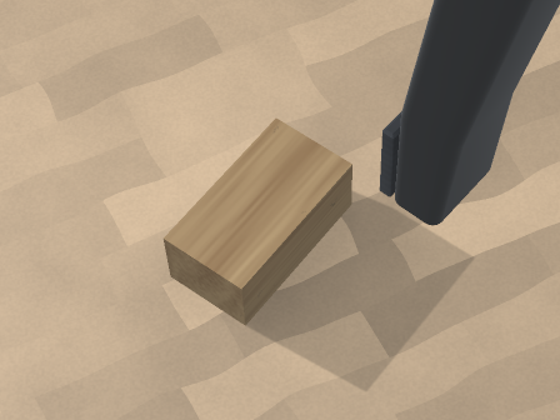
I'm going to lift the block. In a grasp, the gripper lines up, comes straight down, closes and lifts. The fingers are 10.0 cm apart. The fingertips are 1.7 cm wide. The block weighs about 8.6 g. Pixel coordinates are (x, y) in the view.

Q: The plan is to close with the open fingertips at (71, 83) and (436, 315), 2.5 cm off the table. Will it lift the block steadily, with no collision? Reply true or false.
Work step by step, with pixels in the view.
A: Way in: clear.
Between the pads: nothing. They close 0.9 cm short of it.
Answer: false
